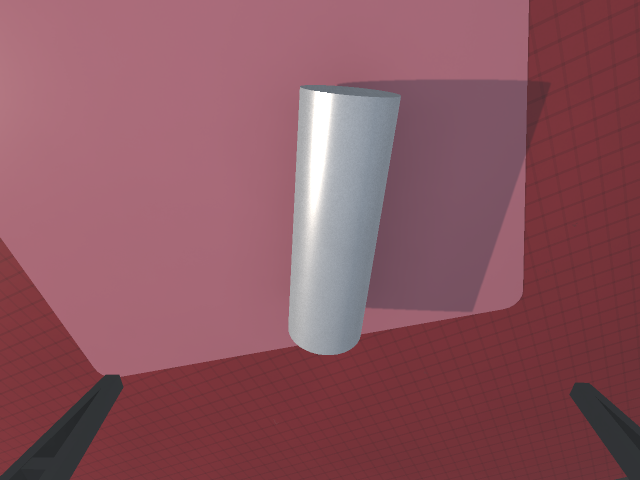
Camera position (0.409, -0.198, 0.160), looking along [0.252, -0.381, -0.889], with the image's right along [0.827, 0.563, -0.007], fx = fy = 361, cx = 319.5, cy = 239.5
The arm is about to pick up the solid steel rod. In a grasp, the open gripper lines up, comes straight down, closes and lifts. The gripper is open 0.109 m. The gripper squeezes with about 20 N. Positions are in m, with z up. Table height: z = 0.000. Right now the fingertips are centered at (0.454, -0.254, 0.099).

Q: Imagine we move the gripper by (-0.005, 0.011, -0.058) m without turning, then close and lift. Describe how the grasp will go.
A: The fingers miss it, and close on air.

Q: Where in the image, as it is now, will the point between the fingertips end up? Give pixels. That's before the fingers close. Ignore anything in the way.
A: (345, 234)

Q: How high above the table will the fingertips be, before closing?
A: 0.040 m

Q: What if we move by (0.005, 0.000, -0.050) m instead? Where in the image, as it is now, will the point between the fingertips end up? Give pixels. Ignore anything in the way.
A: (349, 280)

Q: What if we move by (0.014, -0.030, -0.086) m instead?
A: (324, 289)
